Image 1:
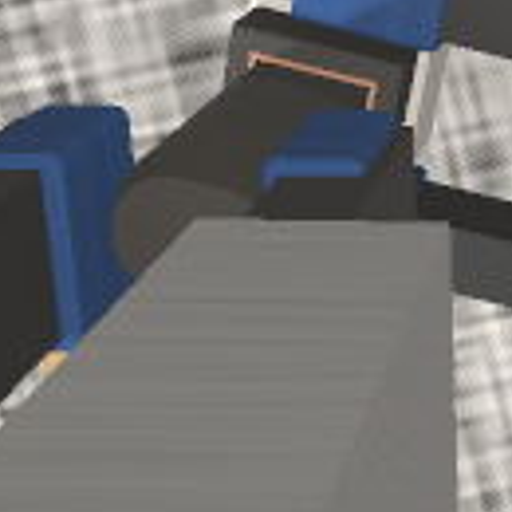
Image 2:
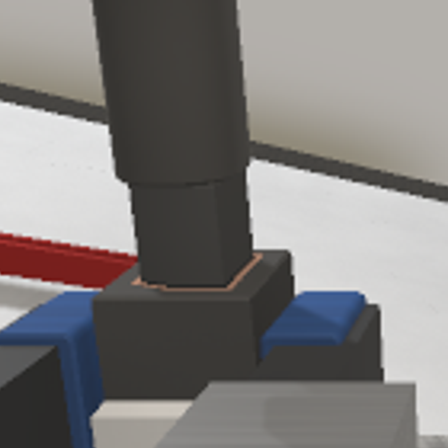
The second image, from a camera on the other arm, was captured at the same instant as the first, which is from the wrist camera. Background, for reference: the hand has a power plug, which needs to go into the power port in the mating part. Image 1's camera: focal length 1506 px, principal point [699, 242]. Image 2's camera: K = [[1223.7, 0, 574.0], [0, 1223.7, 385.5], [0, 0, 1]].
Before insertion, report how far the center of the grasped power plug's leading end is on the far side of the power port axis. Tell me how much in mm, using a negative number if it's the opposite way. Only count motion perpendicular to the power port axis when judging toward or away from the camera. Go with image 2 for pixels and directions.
-0.1
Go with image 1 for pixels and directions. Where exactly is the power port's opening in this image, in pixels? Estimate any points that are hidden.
[306, 113]
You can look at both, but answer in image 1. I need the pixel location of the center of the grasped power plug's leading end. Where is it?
[306, 114]
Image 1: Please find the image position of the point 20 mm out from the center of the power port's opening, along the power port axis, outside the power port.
[269, 153]
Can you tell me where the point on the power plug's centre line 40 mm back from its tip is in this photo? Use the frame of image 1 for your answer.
[225, 203]
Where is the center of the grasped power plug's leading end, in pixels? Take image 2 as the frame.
[197, 270]
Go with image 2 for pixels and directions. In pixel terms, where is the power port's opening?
[197, 271]
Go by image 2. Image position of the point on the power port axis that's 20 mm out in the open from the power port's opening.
[180, 118]
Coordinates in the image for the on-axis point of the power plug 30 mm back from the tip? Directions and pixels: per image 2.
[170, 35]
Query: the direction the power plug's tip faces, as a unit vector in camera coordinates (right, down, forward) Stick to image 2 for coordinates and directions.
[0.00, 0.94, 0.35]
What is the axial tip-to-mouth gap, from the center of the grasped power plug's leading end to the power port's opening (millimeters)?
0.2 mm
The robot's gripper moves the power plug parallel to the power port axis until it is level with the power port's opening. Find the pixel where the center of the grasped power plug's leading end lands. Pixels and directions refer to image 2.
[197, 271]
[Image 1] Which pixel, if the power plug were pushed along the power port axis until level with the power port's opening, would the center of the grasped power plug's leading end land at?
[306, 113]
